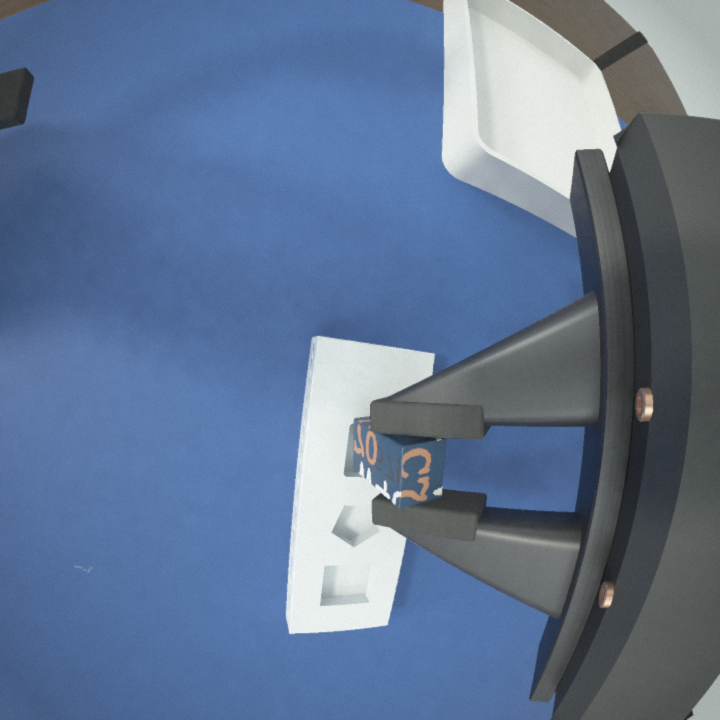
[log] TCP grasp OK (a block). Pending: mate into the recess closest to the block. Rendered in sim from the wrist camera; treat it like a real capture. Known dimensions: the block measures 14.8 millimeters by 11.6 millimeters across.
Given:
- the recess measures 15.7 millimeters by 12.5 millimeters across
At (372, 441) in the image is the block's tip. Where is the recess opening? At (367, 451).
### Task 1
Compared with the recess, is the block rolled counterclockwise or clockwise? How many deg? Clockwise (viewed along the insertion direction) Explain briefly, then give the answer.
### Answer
Across its tip, its midline runs from (371, 466) to (372, 415)
Matched to the recess, that would run from (368, 466) to (376, 415)
So it's rolled about 9° counterclockwise
So: counterclockwise, 9 degrees
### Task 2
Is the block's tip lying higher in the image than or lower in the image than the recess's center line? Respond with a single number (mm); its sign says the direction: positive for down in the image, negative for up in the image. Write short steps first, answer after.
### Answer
Tip at (372, 441), recess at (367, 451)
Gap along the axis ≈ 3.0 mm
Pushed straight in, it lands at (368, 439)
Its miss has a component of 12.4 px up in the image
Scale that way ≈ 3.38 px/mm
Offset = 12.4 / 3.38 = 3.7 mm
So: -3.7
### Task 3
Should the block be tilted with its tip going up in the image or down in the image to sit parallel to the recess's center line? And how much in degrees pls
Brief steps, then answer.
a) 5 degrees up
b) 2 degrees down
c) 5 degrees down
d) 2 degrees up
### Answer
Tip at (372, 441)
20 mm back along its center line: (412, 467)
If it were straight, that would be at (402, 462)
The difference has a component of 6.9 px down in the image
At about 4.19 px/mm, that's 6.9 / 4.19 = 1.6 mm
Its back end leans asin(1.6 / 20) = 5° that way, so its tip points up in the image
So: c
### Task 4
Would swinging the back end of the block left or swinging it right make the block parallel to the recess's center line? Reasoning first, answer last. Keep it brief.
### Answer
Tip at (372, 441)
20 mm back along its center line: (412, 467)
If it were straight, that would be at (402, 462)
The difference has a component of 11.0 px right
At about 4.08 px/mm, that's 11.0 / 4.08 = 2.7 mm
Its back end leans asin(2.7 / 20) = 8° that way, so its tip points left
So: left
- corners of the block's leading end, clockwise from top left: (353, 417), (391, 413), (389, 462), (352, 469)
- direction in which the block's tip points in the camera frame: [-0.42, -0.09, 0.90]
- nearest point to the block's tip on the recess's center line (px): (370, 454)
